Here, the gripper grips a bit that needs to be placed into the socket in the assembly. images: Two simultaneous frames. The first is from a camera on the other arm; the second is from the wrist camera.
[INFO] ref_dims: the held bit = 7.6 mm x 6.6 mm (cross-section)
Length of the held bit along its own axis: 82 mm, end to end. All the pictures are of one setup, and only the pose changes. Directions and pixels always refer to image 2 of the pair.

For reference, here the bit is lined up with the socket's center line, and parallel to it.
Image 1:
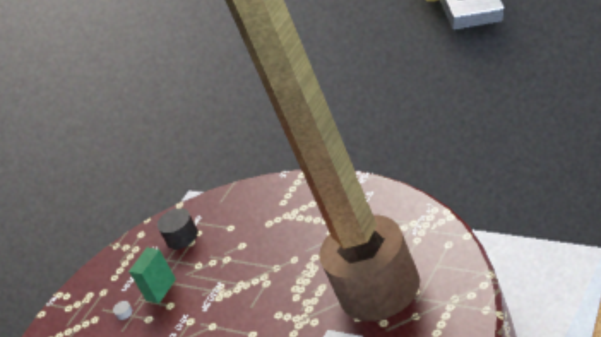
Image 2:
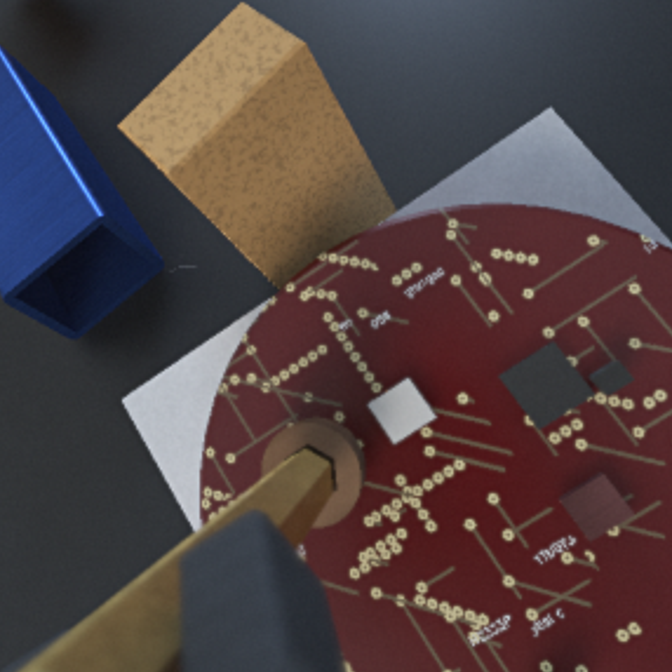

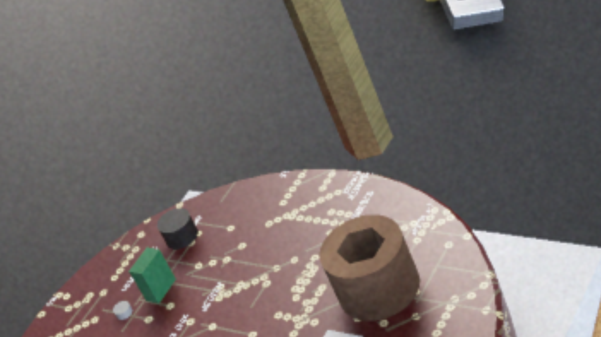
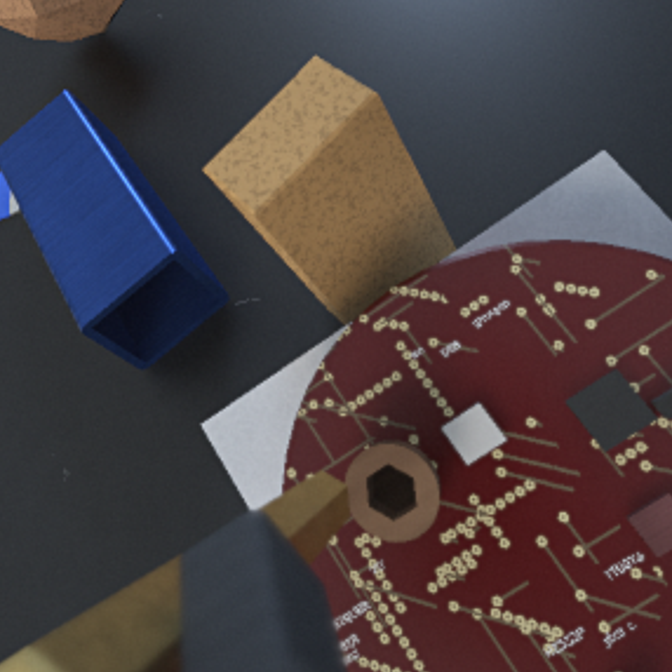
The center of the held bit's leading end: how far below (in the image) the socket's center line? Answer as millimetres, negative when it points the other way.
-0.6
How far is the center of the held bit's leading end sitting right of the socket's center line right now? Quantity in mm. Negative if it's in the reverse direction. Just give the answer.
-7.5
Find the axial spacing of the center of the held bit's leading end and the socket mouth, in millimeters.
16.8 mm

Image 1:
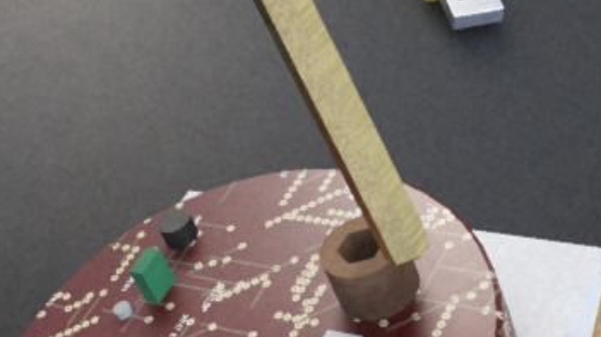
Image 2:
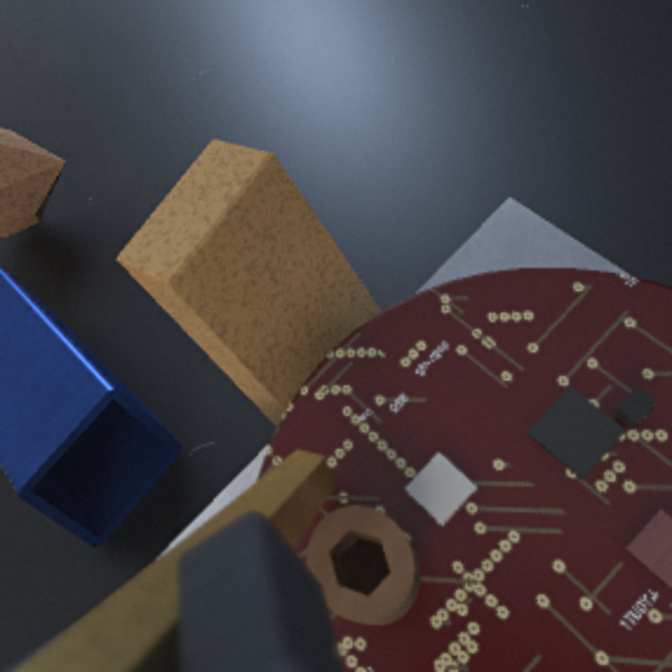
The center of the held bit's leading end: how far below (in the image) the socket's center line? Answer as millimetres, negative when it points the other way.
-10.3
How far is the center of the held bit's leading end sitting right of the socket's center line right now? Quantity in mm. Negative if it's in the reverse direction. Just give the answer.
-5.2
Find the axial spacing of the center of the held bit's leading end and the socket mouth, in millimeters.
3.3 mm

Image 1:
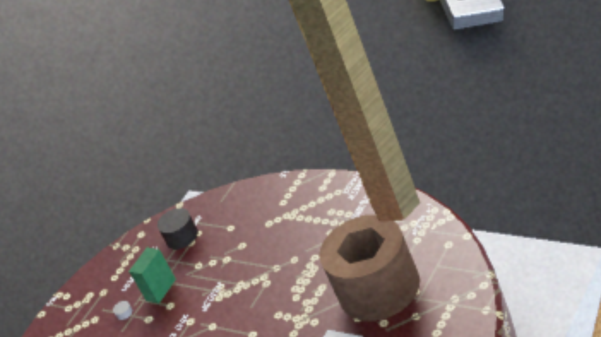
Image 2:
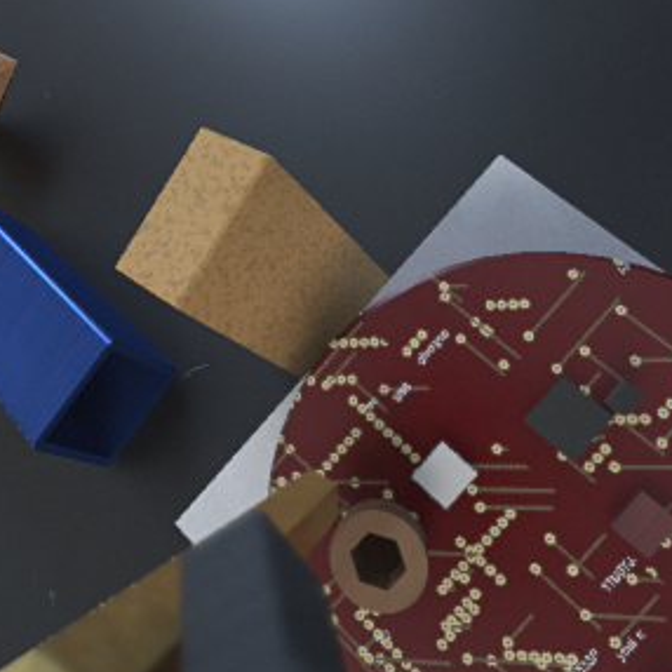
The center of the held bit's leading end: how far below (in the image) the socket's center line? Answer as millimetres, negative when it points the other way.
-10.2
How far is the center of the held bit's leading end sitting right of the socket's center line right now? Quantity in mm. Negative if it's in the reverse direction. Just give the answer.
-7.2
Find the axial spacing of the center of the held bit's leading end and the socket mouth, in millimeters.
13.2 mm

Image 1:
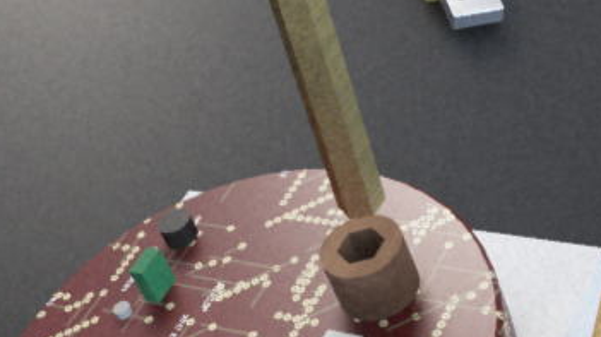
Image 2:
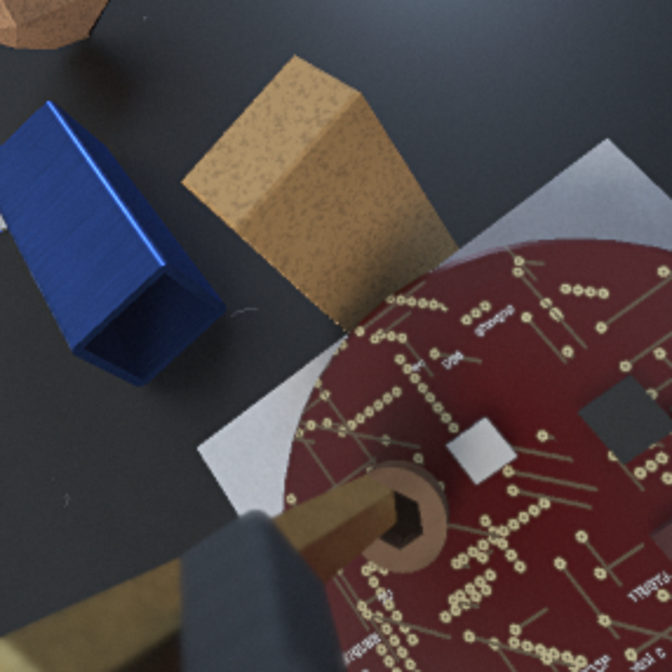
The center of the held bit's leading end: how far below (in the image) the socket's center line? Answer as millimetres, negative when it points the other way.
-3.1
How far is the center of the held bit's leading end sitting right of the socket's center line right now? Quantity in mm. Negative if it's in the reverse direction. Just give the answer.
-2.2
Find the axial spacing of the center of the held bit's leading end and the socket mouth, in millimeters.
9.7 mm

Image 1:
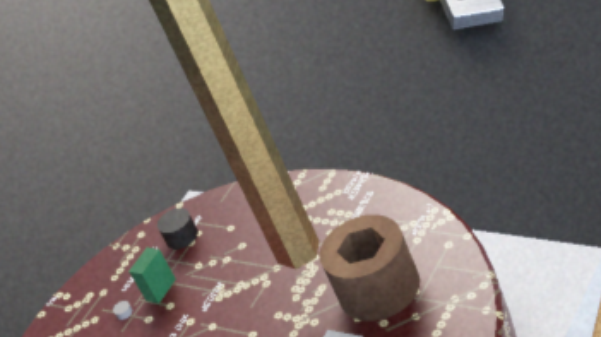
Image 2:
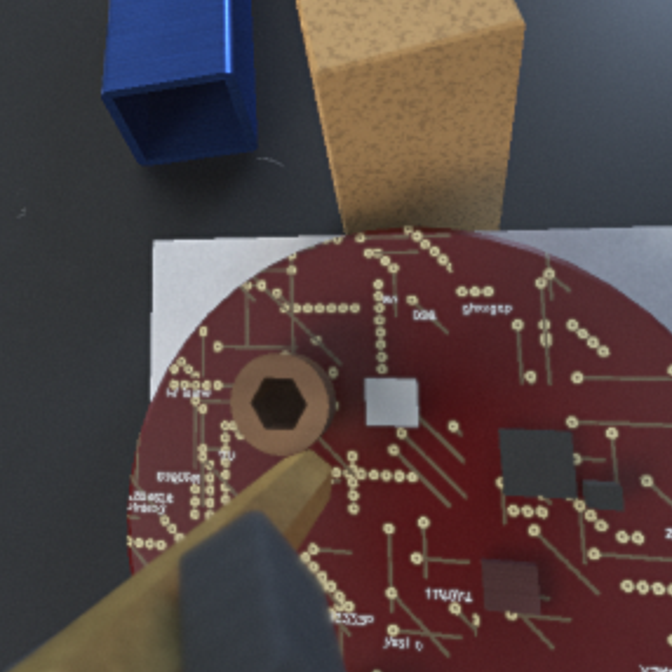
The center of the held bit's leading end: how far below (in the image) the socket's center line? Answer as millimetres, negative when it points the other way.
9.6
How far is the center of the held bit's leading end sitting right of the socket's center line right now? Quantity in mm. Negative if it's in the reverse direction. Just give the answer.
3.7
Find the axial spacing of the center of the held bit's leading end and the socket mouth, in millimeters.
0.2 mm
